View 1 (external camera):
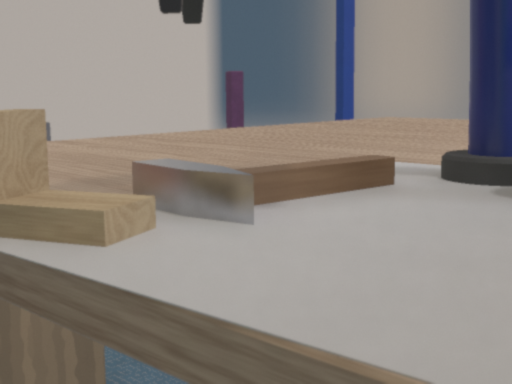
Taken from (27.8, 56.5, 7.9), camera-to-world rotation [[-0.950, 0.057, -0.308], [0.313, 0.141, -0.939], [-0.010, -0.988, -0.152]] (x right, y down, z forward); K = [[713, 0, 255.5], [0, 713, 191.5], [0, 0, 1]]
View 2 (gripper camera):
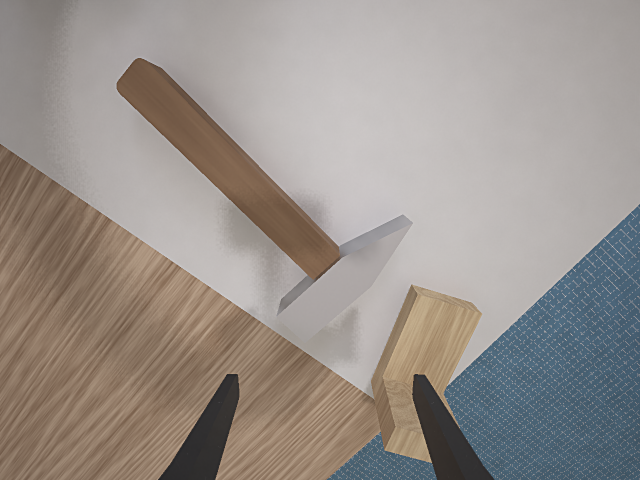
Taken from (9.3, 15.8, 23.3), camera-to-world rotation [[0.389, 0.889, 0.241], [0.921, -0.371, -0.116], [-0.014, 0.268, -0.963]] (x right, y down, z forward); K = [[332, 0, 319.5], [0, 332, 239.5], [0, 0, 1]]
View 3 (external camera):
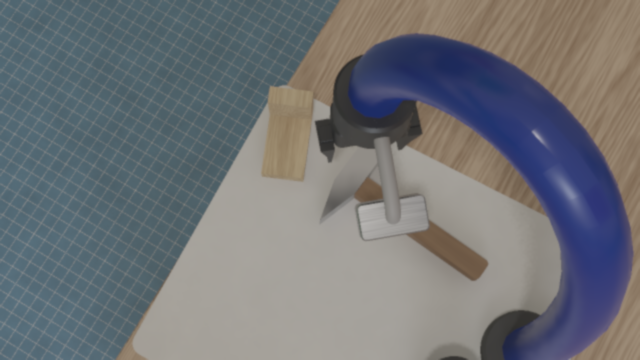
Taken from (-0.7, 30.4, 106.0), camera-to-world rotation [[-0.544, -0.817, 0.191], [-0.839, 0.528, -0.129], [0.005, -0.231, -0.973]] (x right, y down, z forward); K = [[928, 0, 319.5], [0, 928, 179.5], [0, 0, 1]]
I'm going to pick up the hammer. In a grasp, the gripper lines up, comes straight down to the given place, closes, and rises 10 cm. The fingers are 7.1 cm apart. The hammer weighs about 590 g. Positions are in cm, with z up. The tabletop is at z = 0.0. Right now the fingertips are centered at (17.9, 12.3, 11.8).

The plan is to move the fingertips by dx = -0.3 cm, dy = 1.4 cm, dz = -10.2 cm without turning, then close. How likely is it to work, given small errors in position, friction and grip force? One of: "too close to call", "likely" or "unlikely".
too close to call

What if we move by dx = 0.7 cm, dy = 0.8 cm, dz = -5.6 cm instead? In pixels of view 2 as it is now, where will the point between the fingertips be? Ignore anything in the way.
(343, 322)
